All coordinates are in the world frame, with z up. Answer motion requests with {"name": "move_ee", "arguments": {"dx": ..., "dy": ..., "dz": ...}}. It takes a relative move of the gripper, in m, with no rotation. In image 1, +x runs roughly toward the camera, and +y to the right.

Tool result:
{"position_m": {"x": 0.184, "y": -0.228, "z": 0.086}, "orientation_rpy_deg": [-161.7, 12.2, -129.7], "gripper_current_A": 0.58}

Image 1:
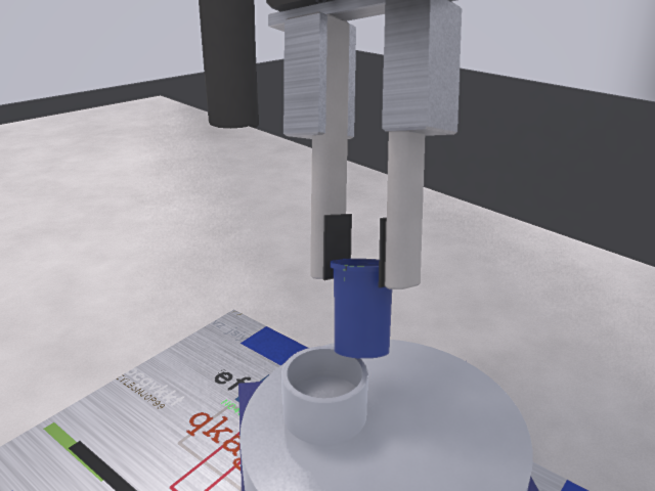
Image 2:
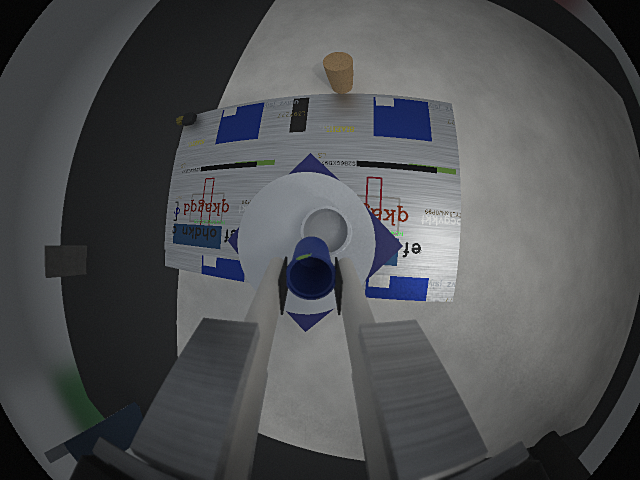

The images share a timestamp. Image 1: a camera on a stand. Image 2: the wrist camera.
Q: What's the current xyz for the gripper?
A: {"x": 0.184, "y": -0.228, "z": 0.086}
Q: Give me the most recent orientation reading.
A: [-161.7, 12.2, -129.7]
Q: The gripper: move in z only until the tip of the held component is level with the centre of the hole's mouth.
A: {"name": "move_ee", "arguments": {"dx": 0.000, "dy": 0.000, "dz": -0.006}}
